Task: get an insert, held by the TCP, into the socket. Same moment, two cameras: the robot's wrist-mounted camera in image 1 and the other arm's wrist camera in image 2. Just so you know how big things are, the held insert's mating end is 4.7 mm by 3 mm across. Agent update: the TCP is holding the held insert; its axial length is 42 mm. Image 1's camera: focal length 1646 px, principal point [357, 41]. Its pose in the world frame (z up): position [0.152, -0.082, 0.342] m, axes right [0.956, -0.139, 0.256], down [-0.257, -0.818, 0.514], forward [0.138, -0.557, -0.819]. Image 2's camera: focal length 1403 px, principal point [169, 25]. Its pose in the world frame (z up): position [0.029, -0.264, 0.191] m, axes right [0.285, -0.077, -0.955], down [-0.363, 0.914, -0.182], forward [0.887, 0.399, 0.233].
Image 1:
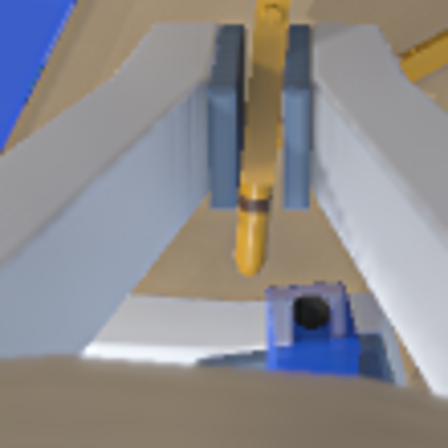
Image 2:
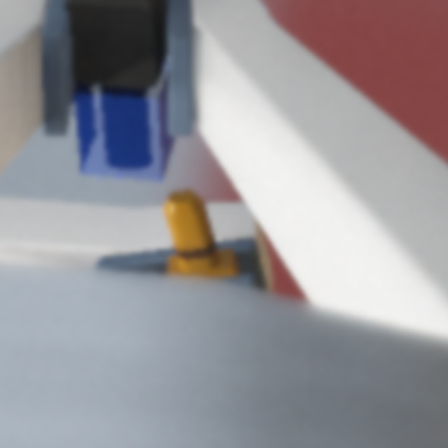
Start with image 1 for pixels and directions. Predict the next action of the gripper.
Tilt the insert's back end 5° left and 9° to the near side, pivoting on its tip. Twist it 8° counterclockwise, as seen from its back end. Move the insert 6 mm right and 6 mm to the near side. Then guide it straight in.
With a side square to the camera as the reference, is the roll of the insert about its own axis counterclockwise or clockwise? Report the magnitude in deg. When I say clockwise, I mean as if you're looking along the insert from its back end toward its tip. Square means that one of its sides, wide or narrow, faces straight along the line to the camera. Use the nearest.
Can't tell exactly from this view: probably between 24° clockwise and 7° counterclockwise. I'd look again from closer, or from another side.
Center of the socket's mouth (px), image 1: [311, 311]
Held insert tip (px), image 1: [249, 268]
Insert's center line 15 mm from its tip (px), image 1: [262, 122]
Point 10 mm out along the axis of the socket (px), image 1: [311, 220]
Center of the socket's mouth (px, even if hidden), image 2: [129, 159]
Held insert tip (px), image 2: [181, 196]
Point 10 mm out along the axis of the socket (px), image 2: [134, 228]
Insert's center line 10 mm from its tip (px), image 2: [199, 259]
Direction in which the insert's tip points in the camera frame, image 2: [-0.21, -0.78, -0.59]
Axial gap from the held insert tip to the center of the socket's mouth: 0 mm
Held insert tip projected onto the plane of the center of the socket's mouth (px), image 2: [181, 193]
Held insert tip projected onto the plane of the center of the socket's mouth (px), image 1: [249, 272]
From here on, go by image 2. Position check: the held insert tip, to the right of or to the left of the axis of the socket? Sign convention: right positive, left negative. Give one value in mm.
6
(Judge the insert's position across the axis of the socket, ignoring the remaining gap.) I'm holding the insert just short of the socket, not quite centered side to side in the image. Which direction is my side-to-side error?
Rightward.
